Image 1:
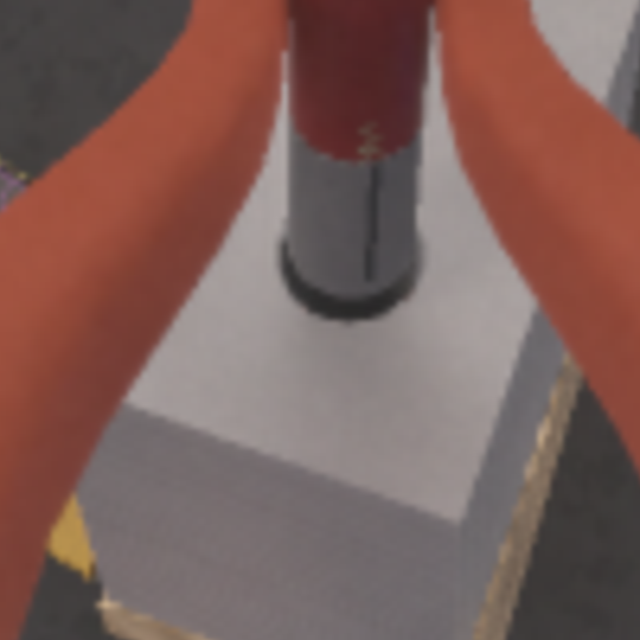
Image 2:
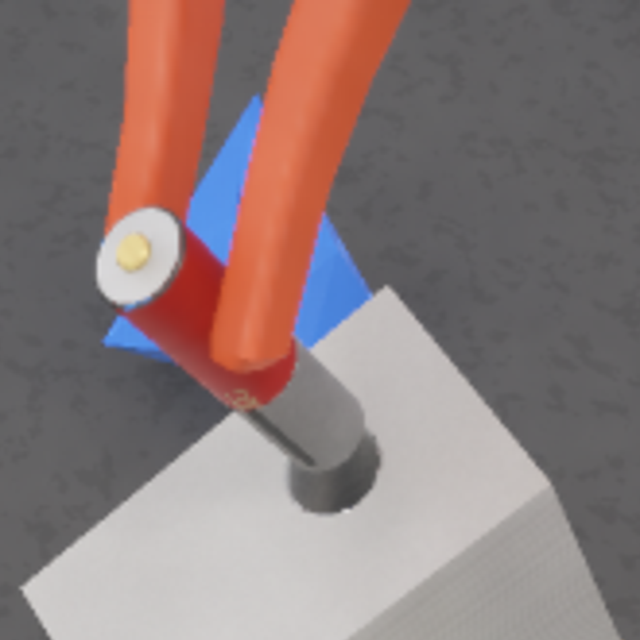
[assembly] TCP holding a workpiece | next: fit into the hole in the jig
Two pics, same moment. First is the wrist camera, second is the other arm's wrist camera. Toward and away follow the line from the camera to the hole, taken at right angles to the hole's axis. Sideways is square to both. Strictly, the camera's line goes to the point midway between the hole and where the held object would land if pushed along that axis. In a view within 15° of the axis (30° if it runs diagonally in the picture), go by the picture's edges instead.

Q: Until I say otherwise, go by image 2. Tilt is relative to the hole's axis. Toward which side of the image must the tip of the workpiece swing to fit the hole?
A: Left
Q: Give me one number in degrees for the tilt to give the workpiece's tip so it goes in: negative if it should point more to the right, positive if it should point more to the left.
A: +7°
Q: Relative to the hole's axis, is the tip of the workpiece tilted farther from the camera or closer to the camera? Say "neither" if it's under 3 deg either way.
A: neither
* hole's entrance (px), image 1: (350, 253)
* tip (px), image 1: (350, 245)
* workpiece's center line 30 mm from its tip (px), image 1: (361, 16)
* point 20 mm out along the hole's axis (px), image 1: (347, 138)
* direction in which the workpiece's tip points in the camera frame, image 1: [-0.02, 0.70, 0.71]
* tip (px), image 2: (326, 431)
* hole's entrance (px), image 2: (332, 468)
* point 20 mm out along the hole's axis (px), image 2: (275, 388)
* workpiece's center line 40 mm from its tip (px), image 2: (158, 275)
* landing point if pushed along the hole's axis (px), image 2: (341, 453)
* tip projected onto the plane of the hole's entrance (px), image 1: (351, 276)
